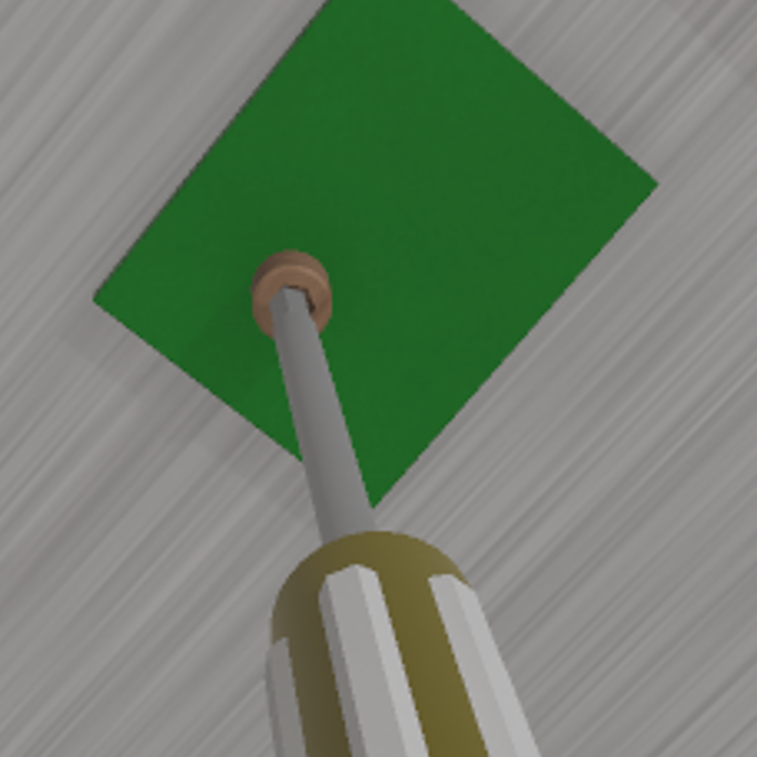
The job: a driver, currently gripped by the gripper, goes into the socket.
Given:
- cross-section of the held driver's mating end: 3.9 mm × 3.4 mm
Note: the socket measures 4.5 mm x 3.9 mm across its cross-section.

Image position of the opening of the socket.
(292, 305)
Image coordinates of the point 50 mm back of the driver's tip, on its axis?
(331, 467)
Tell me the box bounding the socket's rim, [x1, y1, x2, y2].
[270, 284, 314, 327]
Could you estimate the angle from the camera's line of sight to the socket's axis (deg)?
16 deg
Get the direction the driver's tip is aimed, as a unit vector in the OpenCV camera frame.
[-0.08, -0.42, 0.90]
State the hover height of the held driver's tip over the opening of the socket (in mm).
1 mm
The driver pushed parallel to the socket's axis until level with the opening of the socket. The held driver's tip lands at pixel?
(287, 302)
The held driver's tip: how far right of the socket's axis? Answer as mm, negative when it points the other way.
0
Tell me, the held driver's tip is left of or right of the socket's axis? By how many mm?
0 mm
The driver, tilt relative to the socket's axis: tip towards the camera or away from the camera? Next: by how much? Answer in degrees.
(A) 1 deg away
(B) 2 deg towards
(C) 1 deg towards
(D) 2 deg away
D
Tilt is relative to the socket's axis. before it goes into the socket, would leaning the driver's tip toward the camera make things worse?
no
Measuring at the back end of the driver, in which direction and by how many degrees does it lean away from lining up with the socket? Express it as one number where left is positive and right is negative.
-2°
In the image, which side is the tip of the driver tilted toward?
Left
